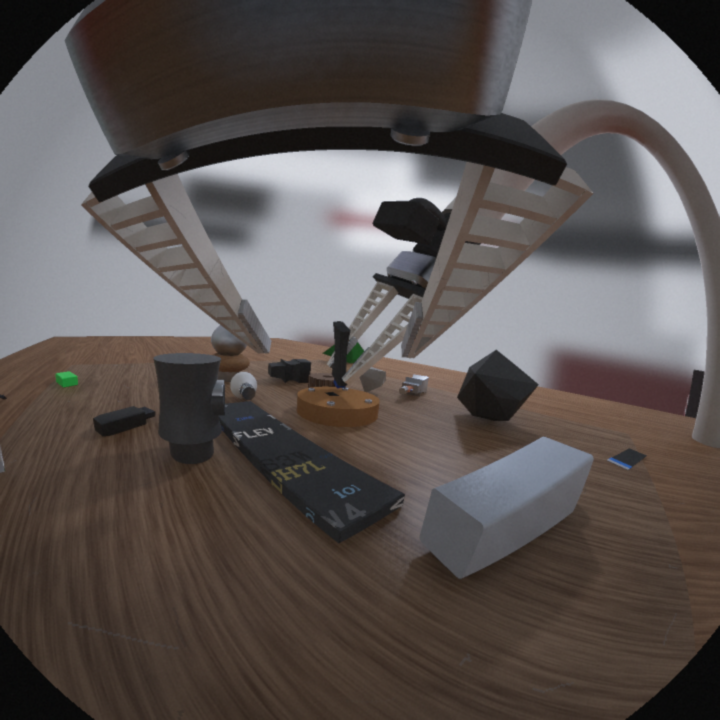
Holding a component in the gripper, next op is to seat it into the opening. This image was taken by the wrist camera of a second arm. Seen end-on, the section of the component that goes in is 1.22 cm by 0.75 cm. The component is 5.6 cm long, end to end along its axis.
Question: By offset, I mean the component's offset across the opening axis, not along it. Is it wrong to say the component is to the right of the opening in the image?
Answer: No
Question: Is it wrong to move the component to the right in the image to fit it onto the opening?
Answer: Yes
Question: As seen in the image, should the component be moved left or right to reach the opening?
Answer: Left
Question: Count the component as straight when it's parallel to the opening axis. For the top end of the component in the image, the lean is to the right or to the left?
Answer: left
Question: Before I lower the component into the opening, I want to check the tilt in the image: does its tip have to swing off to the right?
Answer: No
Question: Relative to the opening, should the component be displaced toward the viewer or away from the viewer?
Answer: Toward the viewer
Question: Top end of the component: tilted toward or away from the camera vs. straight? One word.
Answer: toward
